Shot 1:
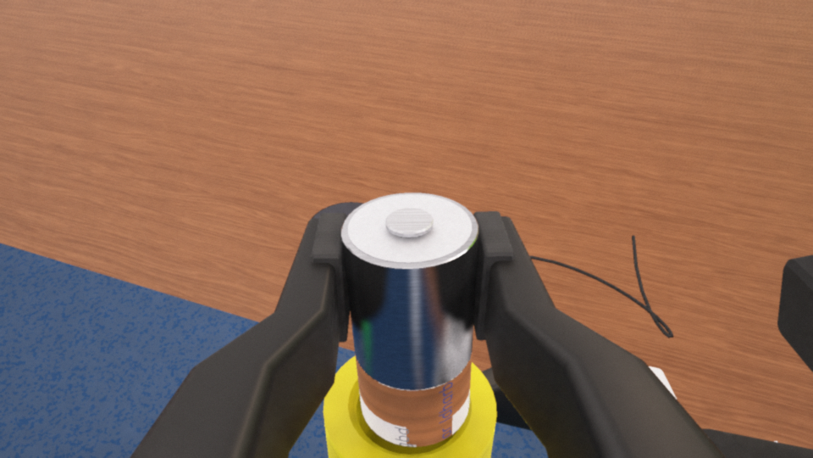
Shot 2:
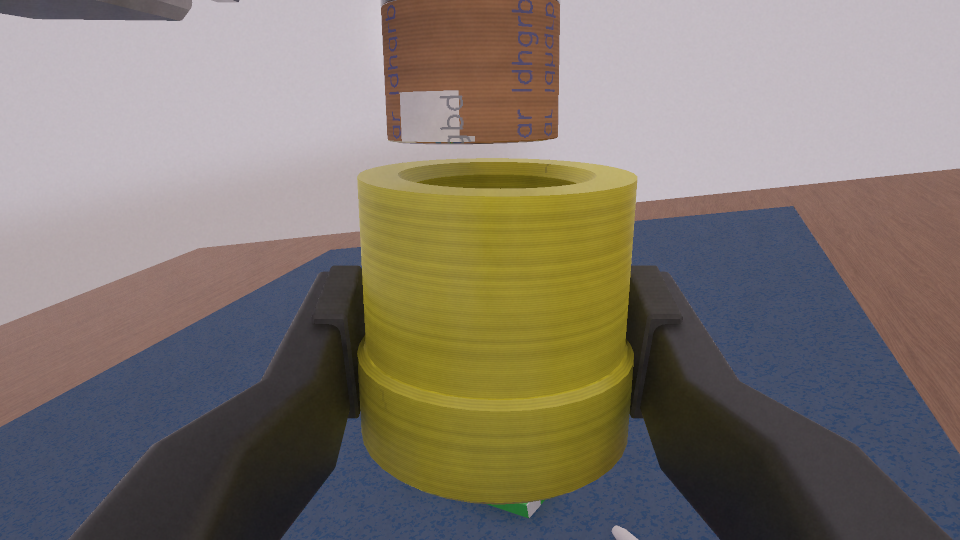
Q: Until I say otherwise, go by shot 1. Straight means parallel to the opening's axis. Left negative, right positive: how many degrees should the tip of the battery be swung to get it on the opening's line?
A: -2°

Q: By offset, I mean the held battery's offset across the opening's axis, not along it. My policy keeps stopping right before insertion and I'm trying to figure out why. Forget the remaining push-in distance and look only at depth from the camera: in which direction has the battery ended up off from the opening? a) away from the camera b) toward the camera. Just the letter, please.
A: b

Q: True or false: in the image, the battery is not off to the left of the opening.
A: True

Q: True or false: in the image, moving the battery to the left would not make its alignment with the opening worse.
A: True
